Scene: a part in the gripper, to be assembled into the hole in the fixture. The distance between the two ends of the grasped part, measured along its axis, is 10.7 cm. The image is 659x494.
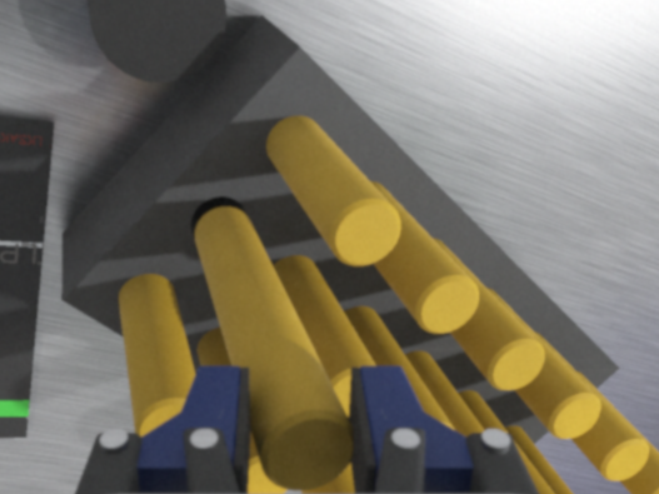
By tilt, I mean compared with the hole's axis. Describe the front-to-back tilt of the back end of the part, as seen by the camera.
Leaning toward the camera
